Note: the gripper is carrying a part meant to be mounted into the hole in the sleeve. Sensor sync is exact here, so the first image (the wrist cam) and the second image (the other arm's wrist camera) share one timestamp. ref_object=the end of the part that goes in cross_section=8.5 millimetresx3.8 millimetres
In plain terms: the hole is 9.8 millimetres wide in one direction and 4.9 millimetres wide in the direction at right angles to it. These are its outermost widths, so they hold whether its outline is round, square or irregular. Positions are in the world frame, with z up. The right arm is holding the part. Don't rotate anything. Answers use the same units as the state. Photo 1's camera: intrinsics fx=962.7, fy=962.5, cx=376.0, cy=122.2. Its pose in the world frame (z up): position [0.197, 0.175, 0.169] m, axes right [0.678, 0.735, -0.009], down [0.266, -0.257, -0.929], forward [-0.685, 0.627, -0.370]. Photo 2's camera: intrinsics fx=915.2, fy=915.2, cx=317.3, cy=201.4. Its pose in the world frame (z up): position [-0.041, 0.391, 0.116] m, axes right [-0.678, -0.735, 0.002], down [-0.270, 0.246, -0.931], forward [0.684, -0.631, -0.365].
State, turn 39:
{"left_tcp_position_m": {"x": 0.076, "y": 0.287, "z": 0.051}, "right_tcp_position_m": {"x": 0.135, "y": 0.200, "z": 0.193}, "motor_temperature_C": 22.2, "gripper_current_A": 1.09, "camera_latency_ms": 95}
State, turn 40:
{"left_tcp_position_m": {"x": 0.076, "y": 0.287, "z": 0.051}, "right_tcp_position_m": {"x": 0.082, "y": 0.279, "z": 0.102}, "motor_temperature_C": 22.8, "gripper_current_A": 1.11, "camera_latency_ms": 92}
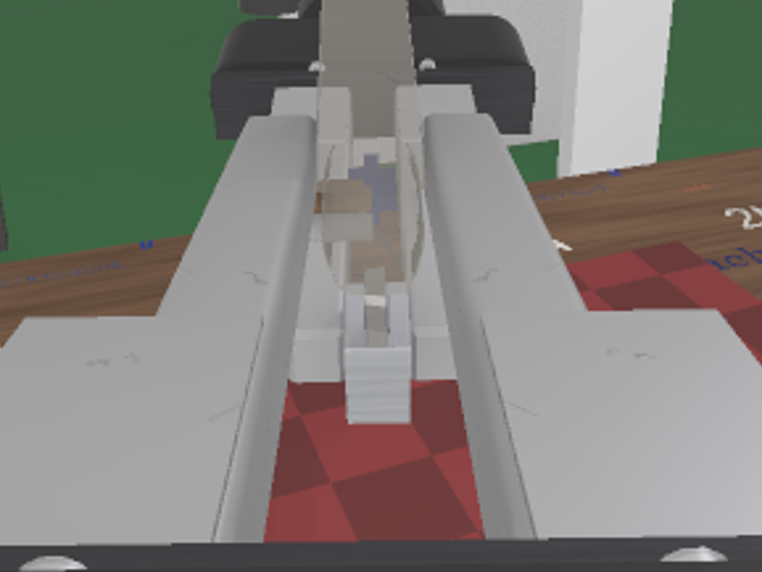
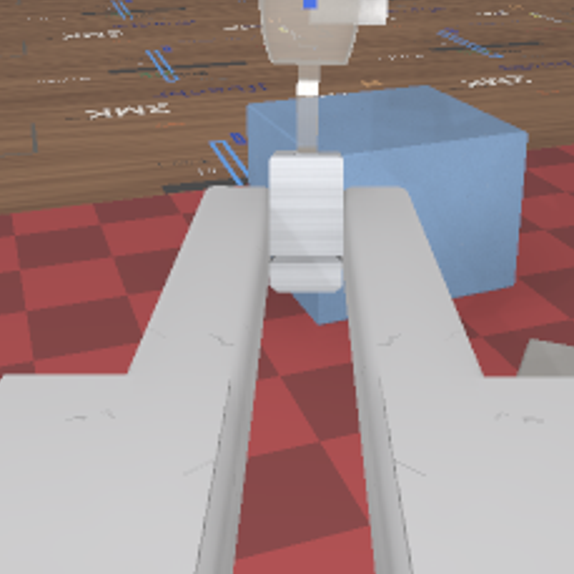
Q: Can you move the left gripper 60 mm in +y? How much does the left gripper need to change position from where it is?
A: {"x": 0.000, "y": 0.060, "z": 0.000}

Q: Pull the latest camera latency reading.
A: 92 ms

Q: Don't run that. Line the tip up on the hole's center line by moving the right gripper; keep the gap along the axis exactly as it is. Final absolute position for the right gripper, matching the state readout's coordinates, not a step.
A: {"x": 0.078, "y": 0.283, "z": 0.103}
